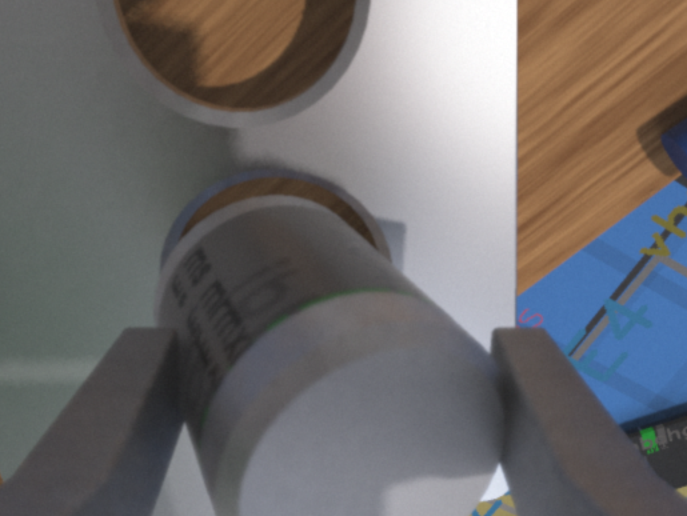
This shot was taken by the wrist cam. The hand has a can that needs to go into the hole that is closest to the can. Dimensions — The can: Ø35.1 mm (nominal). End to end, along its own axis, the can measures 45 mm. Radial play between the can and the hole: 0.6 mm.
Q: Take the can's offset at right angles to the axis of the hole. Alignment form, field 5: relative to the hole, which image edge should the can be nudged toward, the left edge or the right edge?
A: Right edge
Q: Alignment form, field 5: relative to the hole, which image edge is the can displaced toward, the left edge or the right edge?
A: Left edge
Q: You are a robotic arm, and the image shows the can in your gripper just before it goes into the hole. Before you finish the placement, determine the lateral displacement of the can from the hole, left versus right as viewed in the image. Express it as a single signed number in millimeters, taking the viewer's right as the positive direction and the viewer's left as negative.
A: -2.0 mm
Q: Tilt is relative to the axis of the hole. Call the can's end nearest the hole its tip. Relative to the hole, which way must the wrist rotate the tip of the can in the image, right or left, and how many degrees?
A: Right, 20 degrees
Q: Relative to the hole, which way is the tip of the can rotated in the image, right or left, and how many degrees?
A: Left, 20 degrees
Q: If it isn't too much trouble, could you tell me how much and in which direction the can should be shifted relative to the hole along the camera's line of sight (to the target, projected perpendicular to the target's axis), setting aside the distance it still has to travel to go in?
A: 1.5 mm away from the camera
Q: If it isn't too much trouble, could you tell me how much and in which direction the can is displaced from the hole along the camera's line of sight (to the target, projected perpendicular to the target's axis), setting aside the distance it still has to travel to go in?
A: 1.5 mm toward the camera
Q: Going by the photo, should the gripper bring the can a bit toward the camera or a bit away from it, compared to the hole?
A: A bit away from the camera, 1.5 mm.
